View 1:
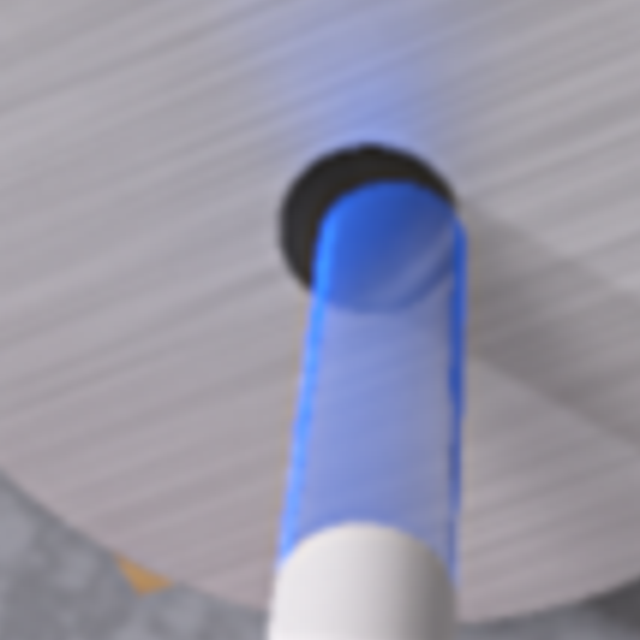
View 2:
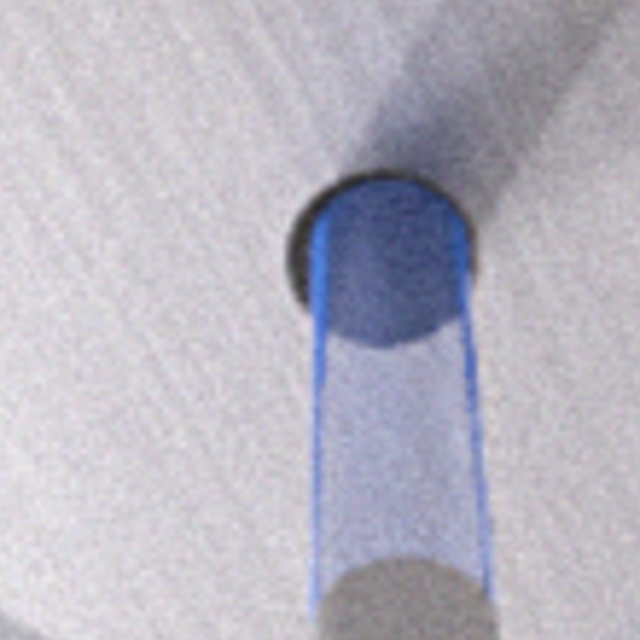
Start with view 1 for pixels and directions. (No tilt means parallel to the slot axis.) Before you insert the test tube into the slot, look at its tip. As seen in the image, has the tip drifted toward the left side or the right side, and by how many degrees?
The right side, 1.9 degrees

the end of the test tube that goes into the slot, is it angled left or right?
right

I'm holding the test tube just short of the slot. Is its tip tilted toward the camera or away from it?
Toward the camera.

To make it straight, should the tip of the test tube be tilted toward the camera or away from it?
The tip should be tilted 1.6° away from the camera.

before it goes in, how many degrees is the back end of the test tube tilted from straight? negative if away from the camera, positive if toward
-1.6°

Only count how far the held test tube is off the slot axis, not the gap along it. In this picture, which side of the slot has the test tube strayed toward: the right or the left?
It has strayed toward the right.

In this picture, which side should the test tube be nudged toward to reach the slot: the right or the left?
It should be nudged toward the left.
